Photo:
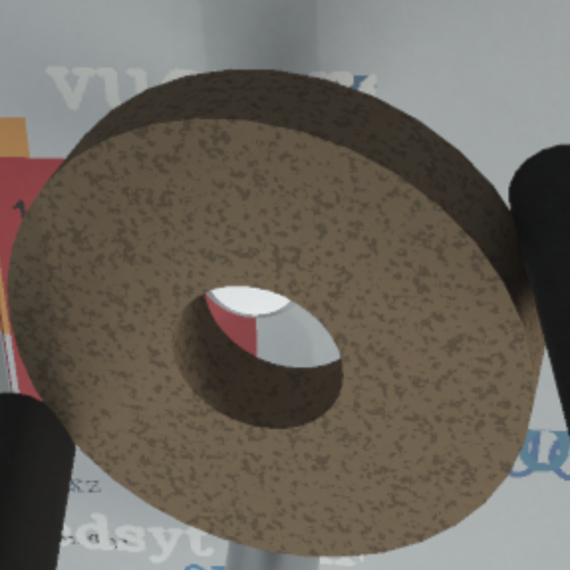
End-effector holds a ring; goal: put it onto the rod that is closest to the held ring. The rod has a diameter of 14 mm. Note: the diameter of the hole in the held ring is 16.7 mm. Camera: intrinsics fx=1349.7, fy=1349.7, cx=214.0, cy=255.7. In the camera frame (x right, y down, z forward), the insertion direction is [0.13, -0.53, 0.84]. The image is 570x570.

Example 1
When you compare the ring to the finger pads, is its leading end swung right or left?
Right

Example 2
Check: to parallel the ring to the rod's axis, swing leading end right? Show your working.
Leading end at (284, 300)
10 mm back along its center line: (254, 362)
If it were straight, that would be at (275, 360)
The difference has a component of 19.5 px left
At about 10.78 px/mm, that's 19.5 / 10.78 = 1.8 mm
Its back end leans asin(1.8 / 10) = 10° that way, so its leading end points right
Answer: No

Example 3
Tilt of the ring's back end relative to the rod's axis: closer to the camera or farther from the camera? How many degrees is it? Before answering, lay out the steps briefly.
Leading end at (284, 300)
10 mm back along its center line: (254, 362)
If it were straight, that would be at (275, 360)
The difference has a component of 6.5 px farther from the camera
At about 8.61 px/mm, that's 6.5 / 8.61 = 0.8 mm
Its back end leans asin(0.8 / 10) = 5° that way, so its leading end points closer to the camera
Answer: Farther, 5 deg

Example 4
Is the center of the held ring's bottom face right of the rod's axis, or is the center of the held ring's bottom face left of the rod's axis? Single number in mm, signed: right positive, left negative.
+3.8

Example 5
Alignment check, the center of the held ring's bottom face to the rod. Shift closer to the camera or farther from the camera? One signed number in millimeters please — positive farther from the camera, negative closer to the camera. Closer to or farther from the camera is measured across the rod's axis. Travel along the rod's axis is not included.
+12.5

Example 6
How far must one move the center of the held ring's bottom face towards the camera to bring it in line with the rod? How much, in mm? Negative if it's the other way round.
-12.5

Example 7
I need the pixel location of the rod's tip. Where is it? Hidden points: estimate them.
(252, 276)

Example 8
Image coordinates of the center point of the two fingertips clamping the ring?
(275, 319)

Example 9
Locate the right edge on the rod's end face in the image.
(298, 284)

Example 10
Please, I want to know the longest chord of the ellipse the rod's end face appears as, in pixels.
92 px

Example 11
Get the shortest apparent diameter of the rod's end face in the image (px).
76 px

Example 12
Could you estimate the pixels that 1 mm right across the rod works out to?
8.5

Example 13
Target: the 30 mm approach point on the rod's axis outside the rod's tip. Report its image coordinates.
(220, 440)

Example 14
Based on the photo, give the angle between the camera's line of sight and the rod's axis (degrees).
34 deg

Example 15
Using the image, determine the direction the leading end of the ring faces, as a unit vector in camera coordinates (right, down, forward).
[0.31, -0.55, 0.77]

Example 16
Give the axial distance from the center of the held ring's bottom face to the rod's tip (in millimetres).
22.1 mm

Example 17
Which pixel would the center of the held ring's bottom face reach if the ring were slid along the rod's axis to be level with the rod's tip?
(301, 190)

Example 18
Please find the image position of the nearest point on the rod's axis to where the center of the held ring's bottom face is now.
(230, 391)
